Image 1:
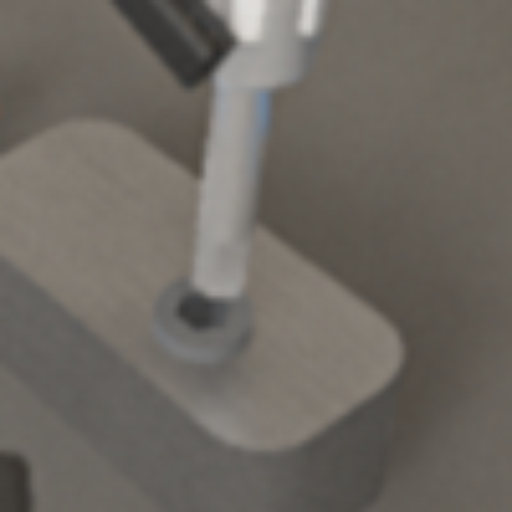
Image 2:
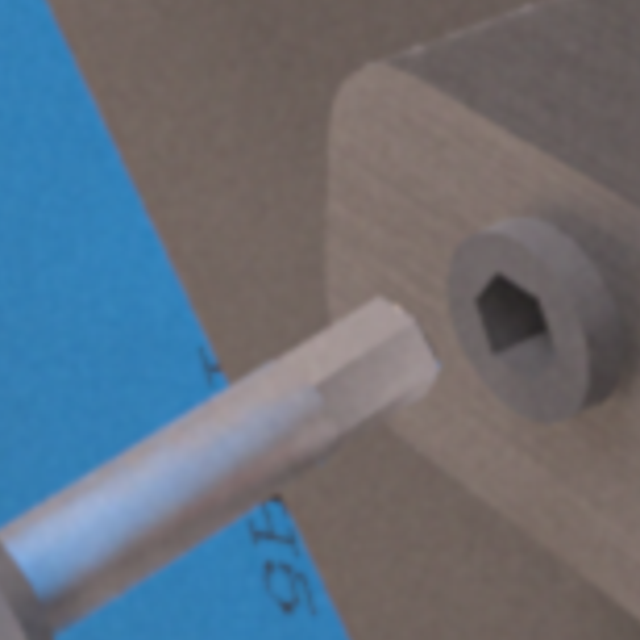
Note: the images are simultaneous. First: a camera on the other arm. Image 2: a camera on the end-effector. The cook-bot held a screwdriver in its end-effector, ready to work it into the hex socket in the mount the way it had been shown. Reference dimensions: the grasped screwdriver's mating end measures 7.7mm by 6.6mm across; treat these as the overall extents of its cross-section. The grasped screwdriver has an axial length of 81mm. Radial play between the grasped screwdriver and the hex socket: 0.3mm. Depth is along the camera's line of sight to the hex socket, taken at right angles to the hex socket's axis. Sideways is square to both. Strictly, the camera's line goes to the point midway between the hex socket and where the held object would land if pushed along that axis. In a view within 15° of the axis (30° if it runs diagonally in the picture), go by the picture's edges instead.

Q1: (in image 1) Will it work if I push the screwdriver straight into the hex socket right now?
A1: No. Swing the screwdriver's back end 5° to the left and 7° toward the viewer, pivoting on its leading end. Shift the screwdriver 2.0 mm to the left and 2.1 mm away from the viewer. Then slide it straight in.
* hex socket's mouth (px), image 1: (203, 310)
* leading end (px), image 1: (218, 284)
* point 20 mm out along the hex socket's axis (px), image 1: (206, 208)
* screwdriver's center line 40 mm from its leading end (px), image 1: (251, 39)
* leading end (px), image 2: (406, 342)
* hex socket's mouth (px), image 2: (515, 327)
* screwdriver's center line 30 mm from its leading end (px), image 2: (72, 554)
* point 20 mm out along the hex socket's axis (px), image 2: (296, 425)
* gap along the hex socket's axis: 7.6 mm
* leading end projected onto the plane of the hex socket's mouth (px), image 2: (487, 307)
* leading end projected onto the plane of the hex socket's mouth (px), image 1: (217, 321)

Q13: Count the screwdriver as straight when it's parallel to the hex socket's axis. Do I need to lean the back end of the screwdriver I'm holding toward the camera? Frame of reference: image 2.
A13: Yes.

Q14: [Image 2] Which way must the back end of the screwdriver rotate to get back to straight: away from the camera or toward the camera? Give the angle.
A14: Toward the camera, 4°
